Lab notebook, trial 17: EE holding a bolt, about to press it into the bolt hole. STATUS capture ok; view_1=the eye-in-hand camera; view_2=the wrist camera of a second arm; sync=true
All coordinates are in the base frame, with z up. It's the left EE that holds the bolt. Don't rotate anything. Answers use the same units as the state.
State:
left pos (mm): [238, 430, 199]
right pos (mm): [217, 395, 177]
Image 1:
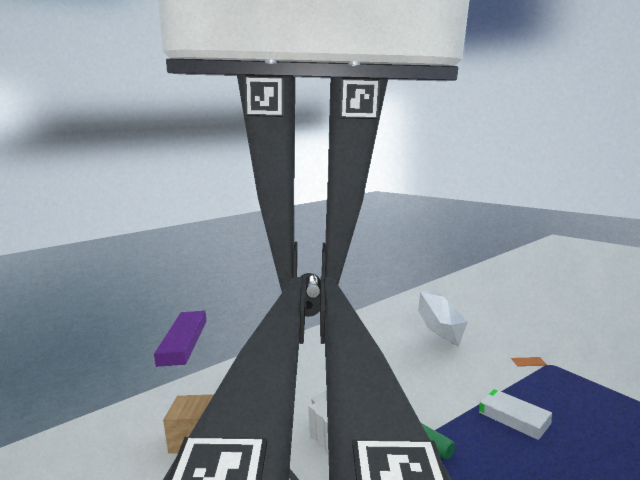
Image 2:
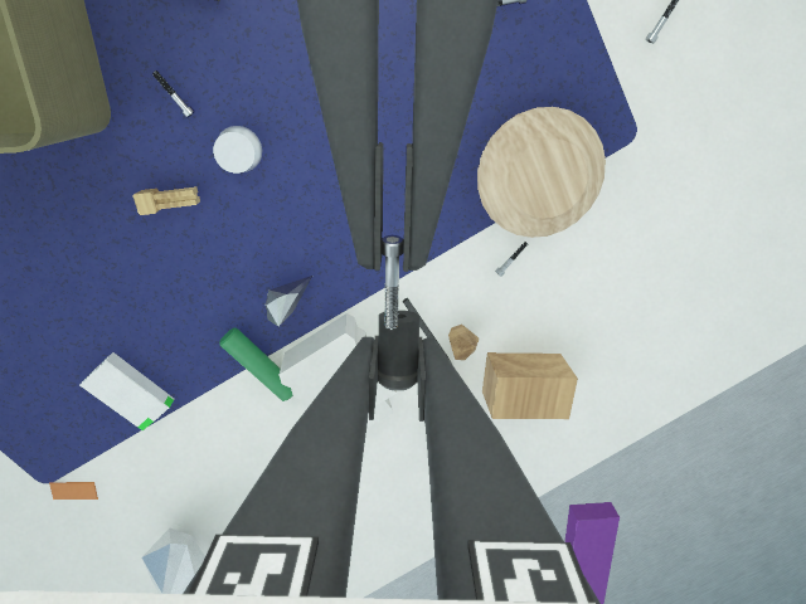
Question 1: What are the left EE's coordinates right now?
[238, 430, 199]
